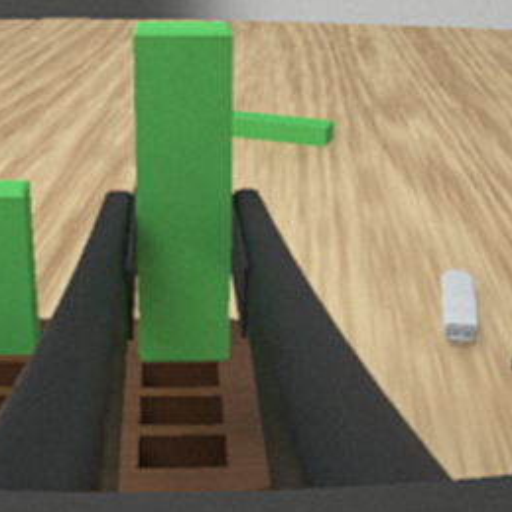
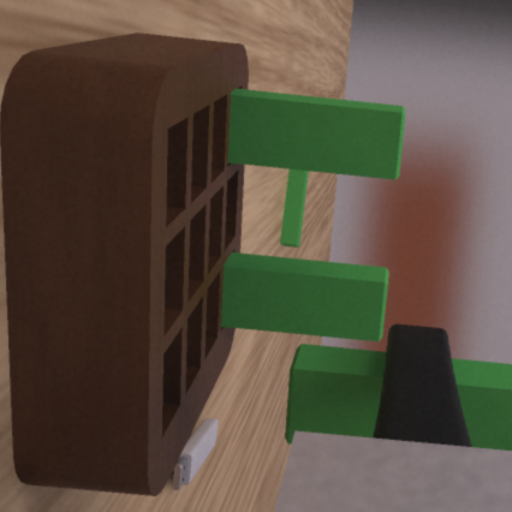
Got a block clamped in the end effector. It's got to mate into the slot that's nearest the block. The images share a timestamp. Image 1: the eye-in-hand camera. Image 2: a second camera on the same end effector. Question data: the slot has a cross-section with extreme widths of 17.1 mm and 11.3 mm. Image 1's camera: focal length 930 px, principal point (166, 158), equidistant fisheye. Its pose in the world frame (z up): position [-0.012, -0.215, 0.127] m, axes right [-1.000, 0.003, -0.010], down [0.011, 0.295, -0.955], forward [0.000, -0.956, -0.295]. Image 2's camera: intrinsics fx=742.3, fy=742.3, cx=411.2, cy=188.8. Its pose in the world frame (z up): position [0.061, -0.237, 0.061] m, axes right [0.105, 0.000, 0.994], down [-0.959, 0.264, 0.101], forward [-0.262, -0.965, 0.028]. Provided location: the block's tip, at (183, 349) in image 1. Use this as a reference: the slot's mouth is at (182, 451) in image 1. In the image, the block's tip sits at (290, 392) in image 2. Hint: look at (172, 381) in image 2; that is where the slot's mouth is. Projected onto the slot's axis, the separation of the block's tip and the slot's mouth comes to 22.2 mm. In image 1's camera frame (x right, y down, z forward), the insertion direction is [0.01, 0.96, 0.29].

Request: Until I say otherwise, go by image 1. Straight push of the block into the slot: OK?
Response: Yes. It's lined up and straight, so push it straight in.
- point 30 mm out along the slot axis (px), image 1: (182, 312)
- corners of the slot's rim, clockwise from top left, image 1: (138, 435), (225, 433), (229, 467), (137, 468)
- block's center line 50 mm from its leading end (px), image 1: (182, 75)
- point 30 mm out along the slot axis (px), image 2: (331, 395)
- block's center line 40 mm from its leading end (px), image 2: (500, 412)
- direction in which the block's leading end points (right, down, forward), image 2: [-0.99, -0.10, -0.03]
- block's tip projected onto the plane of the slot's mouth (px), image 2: (172, 381)
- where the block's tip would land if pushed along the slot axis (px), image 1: (183, 450)
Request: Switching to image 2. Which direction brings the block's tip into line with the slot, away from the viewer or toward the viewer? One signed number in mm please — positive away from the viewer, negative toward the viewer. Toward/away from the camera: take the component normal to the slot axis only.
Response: -0.3
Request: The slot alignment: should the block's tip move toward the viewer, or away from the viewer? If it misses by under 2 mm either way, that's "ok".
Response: ok
